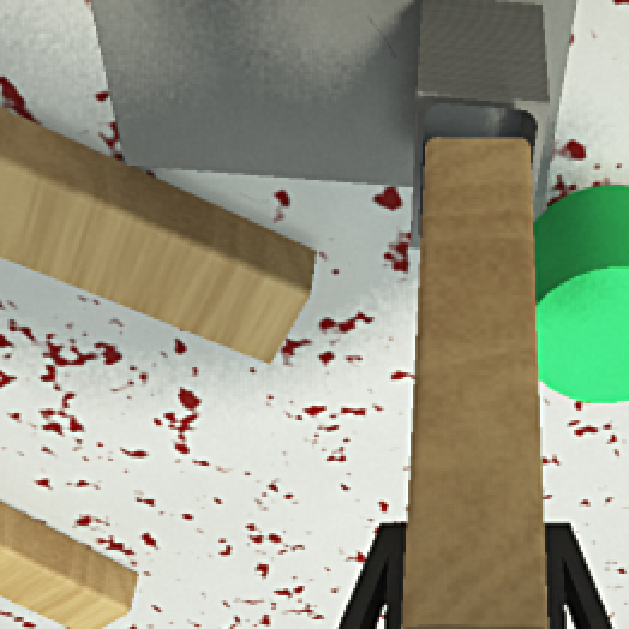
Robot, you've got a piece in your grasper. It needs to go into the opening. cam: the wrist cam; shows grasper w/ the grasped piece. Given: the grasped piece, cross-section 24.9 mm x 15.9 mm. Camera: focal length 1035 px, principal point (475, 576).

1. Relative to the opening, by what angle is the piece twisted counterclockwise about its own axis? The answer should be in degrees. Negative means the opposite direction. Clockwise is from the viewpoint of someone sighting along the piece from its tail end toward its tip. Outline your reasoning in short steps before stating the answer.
Across its tip, its midline runs from (427, 206) to (527, 206)
Matched to the opening, that would run from (427, 202) to (526, 210)
So it's rolled about 5° counterclockwise
Answer: 5

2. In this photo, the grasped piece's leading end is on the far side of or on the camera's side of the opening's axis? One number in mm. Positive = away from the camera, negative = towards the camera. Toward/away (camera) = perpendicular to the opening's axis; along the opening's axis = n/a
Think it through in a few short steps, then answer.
Tip at (477, 206), opening at (475, 181)
Gap along the axis ≈ 13.7 mm
Pushed straight in, it lands at (477, 156)
Its miss has a component of 25.8 px towards the camera
Scale that way ≈ 5.26 px/mm
Offset = 25.8 / 5.26 = 4.9 mm
Answer: -4.9

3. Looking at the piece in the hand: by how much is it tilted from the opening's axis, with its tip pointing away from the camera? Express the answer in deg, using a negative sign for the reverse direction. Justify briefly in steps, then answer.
If it were straight, the piece would be seen about 36° from end-on
It's seen about 38° from end-on
Its tail end leans 38 - 36 = 2° away from the camera, so its tip points towards the camera
Answer: -2

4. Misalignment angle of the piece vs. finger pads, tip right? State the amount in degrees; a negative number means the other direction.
0

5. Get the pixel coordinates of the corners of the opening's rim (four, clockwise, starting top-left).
(425, 101), (540, 111), (519, 251), (417, 244)

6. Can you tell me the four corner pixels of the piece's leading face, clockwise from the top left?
(424, 136), (530, 137), (524, 267), (430, 267)

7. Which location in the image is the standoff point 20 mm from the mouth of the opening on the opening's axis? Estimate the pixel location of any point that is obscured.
(475, 257)

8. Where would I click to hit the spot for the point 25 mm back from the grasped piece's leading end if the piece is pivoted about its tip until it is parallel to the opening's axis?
(477, 312)
